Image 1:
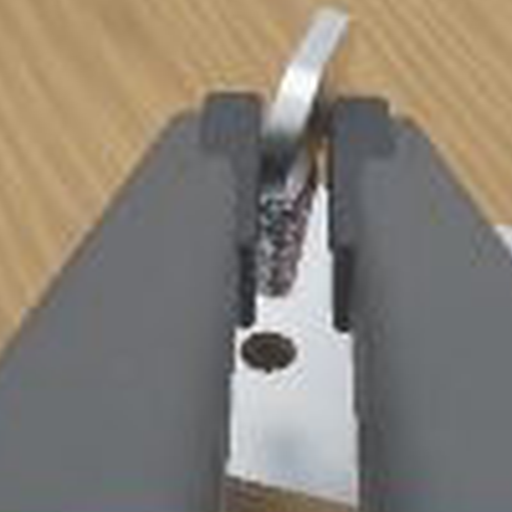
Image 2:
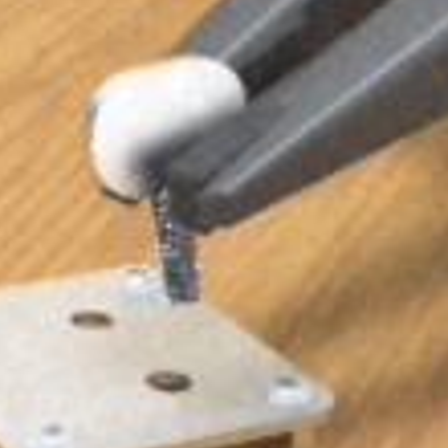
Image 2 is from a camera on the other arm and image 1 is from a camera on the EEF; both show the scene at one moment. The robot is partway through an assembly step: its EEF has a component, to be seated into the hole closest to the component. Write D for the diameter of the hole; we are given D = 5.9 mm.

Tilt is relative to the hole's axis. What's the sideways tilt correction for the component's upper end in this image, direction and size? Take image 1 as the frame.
Left, 8.5°
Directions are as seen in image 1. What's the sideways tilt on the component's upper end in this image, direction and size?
Right, 8.5°
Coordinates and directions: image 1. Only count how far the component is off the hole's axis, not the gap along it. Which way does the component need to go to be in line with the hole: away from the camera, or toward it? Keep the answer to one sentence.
It needs to go away from the camera.
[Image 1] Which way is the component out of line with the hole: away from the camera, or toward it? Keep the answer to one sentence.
It is out of line toward the camera.
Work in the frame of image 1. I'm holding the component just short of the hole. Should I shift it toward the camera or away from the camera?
I should shift it away from the camera.
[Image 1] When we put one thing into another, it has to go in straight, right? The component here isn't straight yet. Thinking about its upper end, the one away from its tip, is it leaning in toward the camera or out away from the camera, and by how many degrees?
Out away from the camera, 4.4 degrees.
